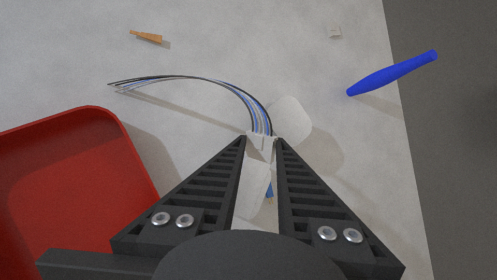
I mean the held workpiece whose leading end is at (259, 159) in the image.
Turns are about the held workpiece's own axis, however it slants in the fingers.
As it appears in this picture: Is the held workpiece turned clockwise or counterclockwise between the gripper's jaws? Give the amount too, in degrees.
Clockwise, 28°
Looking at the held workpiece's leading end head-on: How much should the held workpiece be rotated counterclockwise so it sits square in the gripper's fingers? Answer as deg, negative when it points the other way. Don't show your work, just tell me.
-28
